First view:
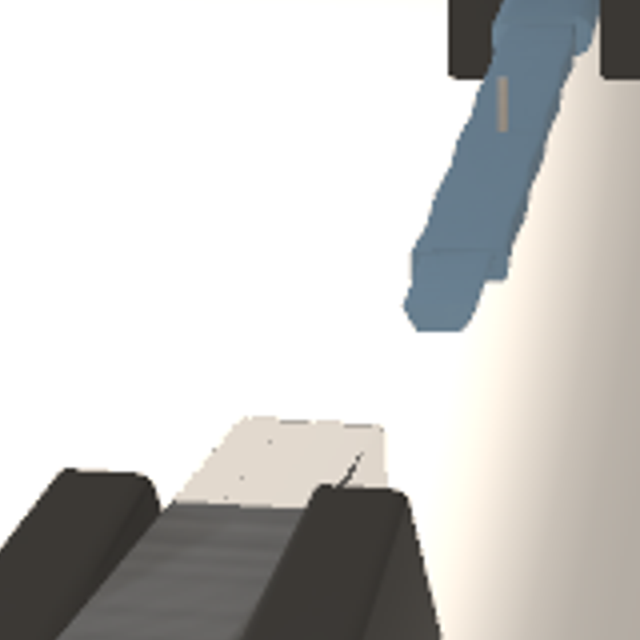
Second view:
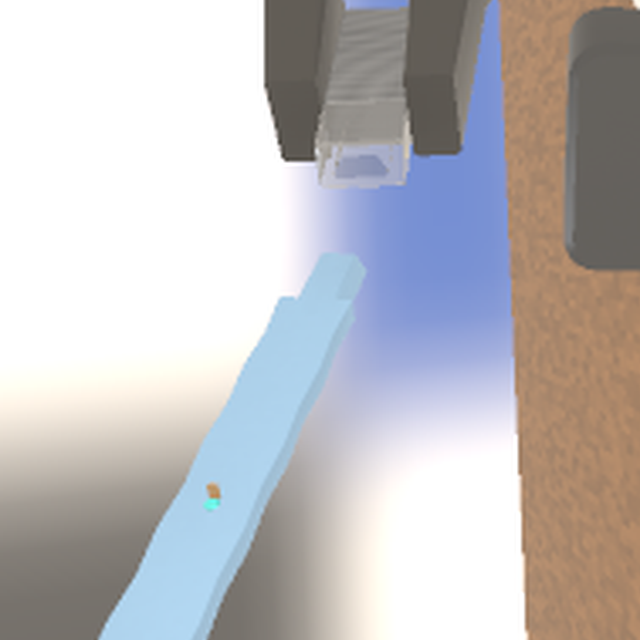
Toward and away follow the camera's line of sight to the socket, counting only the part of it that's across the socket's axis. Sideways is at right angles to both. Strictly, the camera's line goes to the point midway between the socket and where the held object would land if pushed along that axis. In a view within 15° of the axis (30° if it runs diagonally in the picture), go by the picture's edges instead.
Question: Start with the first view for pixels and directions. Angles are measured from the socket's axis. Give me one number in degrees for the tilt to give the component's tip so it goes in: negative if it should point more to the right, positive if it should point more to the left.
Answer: +9°
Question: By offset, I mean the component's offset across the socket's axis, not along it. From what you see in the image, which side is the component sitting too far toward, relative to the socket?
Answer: The right
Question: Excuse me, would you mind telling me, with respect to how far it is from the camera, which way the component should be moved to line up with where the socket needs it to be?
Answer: Nearer the camera
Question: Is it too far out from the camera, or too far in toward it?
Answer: Too far out from the camera, 1 mm.
